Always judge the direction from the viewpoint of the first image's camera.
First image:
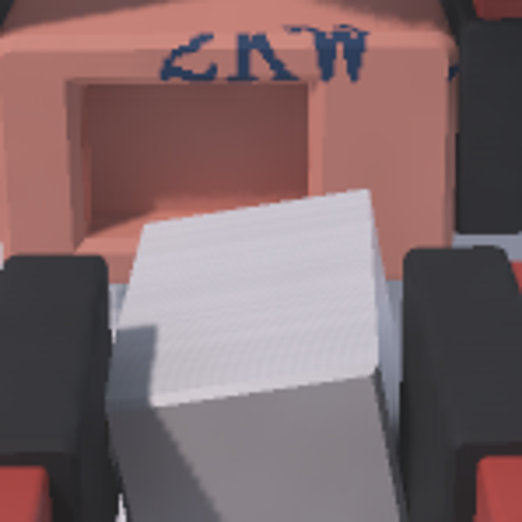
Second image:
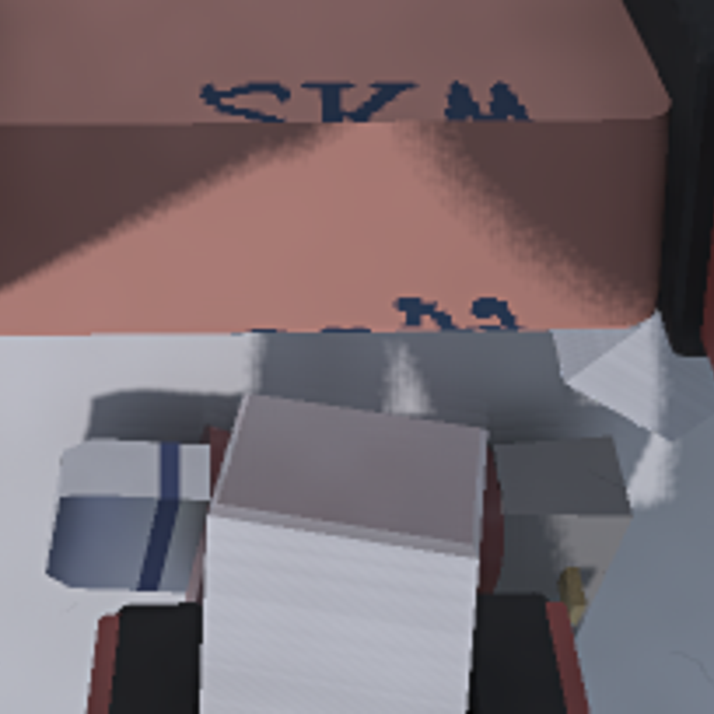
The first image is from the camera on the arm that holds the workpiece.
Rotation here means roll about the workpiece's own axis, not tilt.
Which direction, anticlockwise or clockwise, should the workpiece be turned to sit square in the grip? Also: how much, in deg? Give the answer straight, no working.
clockwise, 10°
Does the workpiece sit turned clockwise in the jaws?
no
